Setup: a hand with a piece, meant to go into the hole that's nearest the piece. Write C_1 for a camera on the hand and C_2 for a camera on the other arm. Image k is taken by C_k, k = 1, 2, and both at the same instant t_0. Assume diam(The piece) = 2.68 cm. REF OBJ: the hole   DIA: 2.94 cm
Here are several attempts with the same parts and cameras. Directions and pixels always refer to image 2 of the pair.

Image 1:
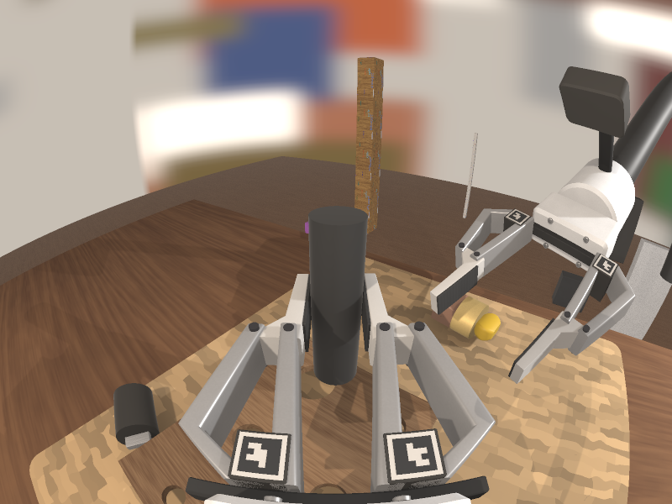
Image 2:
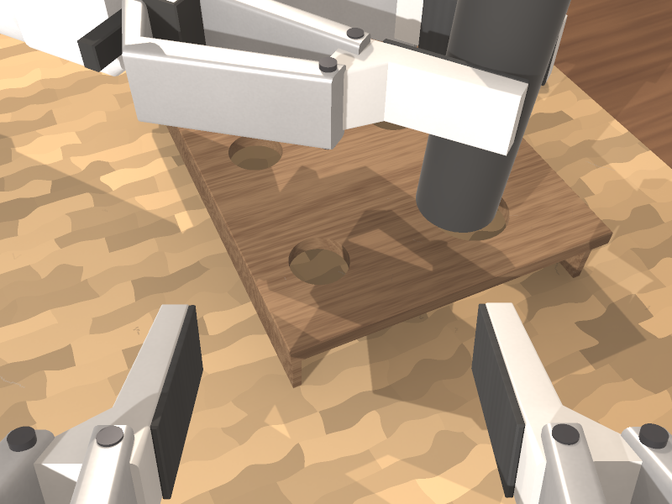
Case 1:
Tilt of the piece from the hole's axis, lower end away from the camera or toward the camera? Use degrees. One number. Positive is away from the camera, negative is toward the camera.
+1
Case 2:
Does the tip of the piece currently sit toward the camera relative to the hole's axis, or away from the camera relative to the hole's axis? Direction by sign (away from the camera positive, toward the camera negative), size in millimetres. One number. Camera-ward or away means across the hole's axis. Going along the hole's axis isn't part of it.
-14
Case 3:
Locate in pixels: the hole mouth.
[468, 209]

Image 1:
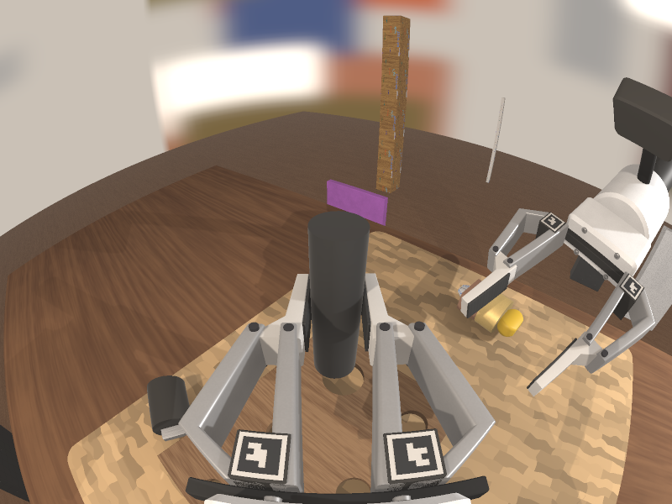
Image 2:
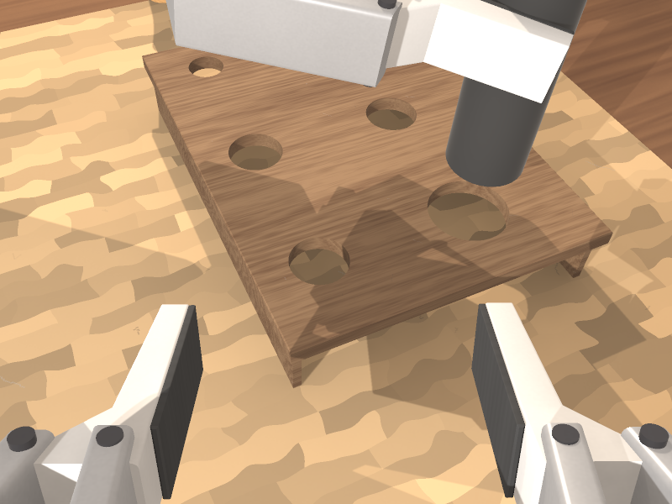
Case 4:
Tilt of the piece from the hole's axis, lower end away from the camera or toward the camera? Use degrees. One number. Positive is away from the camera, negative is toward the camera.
+2
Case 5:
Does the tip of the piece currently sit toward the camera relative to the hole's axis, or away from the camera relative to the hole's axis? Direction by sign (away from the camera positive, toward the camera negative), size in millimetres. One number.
+6
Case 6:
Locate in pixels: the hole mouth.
[468, 209]

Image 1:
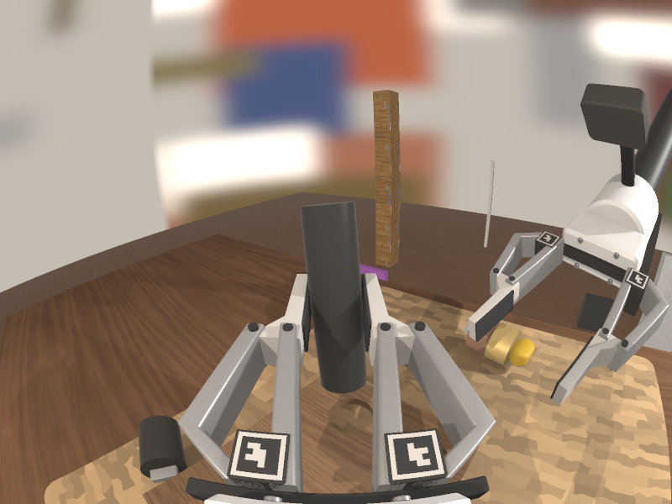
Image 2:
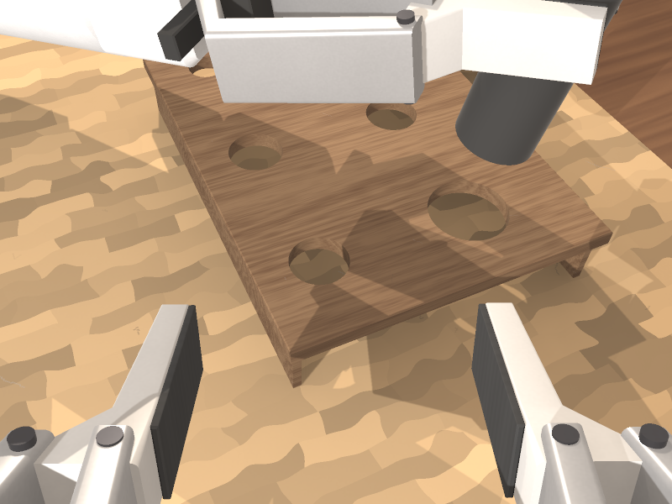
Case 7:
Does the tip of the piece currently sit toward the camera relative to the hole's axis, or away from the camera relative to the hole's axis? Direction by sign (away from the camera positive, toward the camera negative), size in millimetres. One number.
+4
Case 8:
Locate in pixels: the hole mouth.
[468, 209]
